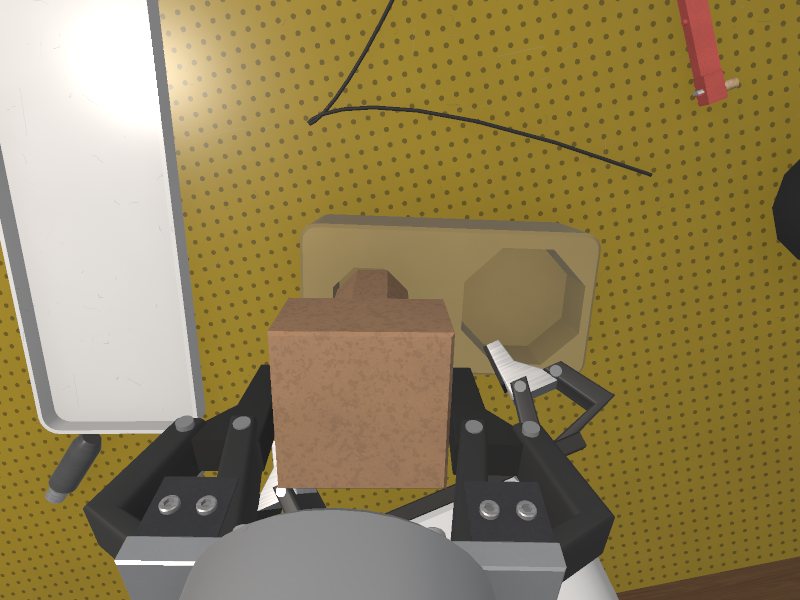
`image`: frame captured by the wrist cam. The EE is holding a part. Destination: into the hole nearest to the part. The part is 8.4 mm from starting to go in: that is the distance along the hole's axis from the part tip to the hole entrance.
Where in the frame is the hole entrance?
[368, 302]
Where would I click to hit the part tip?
[372, 302]
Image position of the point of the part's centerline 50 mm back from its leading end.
[368, 342]
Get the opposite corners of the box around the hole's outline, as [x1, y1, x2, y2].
[332, 267, 403, 336]
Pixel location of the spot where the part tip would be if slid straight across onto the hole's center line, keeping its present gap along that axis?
[367, 307]
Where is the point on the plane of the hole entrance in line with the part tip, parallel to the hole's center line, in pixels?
[373, 298]
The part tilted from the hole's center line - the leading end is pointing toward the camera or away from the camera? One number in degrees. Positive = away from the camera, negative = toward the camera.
-2
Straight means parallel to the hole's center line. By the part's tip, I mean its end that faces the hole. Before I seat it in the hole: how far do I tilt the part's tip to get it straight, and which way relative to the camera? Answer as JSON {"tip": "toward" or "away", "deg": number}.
{"tip": "away", "deg": 2}
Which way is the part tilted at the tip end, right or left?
Left
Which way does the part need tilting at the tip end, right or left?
Right
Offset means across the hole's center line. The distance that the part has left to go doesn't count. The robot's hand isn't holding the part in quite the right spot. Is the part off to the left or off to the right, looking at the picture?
It's off to the right.
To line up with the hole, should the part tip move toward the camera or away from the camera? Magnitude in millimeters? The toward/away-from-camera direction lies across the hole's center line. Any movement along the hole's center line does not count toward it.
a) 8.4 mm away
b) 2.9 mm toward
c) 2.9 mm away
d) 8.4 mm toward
c
